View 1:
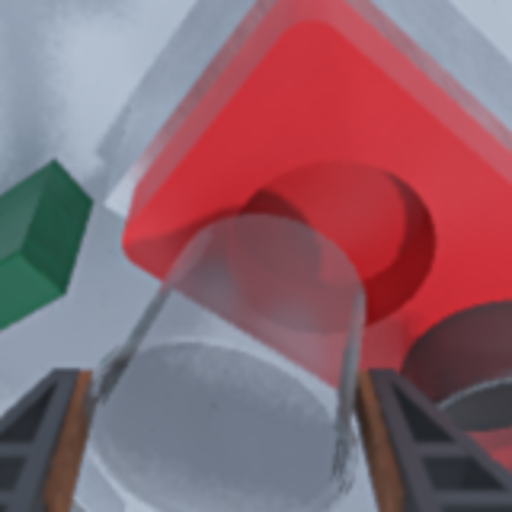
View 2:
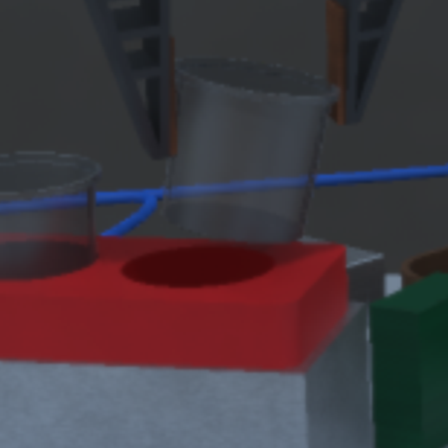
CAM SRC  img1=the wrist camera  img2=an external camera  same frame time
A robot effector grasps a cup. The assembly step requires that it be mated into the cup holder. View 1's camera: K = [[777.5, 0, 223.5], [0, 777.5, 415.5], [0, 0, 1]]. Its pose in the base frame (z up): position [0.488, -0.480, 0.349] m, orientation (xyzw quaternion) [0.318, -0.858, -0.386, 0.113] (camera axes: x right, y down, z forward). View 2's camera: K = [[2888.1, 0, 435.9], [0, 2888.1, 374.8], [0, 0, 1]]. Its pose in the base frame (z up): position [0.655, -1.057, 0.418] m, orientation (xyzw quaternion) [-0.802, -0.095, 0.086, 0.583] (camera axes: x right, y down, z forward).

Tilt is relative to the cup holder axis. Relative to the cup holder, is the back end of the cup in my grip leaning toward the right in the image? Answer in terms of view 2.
Yes
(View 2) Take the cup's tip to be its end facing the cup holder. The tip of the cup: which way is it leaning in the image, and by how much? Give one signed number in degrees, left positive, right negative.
11°
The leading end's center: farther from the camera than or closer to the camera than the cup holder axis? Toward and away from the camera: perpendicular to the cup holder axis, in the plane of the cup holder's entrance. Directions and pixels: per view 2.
Farther
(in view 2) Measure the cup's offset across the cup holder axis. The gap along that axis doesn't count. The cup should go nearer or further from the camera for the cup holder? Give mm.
Nearer, 8.2 mm.
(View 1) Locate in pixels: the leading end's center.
(266, 302)
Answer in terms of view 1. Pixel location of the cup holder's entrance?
(330, 255)
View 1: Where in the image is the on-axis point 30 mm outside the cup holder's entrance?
(338, 371)
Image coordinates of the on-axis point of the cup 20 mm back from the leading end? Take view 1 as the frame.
(240, 375)
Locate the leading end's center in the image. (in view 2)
(232, 223)
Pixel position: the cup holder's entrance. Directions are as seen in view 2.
(198, 266)
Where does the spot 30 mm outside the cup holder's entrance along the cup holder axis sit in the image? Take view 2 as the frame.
(191, 144)
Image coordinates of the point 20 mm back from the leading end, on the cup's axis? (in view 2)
(245, 143)
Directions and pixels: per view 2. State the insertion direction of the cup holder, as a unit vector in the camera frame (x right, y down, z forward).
[0.03, 0.95, 0.31]
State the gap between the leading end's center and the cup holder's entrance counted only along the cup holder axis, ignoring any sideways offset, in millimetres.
8.0
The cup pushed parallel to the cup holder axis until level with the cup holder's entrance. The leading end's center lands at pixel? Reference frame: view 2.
(234, 255)
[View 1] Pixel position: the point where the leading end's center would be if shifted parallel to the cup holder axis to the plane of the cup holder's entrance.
(267, 275)
